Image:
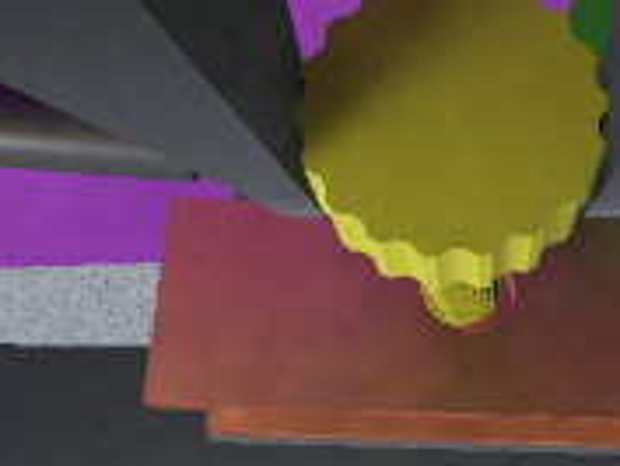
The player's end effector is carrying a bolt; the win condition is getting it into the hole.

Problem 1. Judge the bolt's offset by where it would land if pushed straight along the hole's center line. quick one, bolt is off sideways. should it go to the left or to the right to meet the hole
to the right
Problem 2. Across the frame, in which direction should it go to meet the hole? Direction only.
right
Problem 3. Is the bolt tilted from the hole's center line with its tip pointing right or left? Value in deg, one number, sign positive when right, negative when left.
0.0
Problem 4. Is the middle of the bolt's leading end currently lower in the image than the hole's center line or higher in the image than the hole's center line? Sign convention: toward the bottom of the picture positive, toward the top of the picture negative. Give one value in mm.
1
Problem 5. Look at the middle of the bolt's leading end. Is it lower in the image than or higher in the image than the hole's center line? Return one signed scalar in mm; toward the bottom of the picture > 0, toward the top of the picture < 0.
1
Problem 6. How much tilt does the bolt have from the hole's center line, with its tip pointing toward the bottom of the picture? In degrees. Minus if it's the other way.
0.0
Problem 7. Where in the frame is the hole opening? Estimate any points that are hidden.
[473, 292]
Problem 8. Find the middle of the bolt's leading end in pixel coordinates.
[460, 289]
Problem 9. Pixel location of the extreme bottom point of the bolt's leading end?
[459, 325]
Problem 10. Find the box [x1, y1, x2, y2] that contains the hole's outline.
[432, 253, 514, 332]
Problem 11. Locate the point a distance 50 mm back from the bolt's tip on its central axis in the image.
[453, 162]
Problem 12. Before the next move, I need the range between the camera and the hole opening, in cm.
15.3 cm
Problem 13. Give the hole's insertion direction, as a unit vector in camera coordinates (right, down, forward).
[0.00, 0.27, 0.96]
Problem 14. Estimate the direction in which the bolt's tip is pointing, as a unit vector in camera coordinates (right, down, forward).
[0.00, 0.27, 0.96]
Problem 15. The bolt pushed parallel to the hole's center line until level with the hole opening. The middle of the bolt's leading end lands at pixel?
[460, 299]
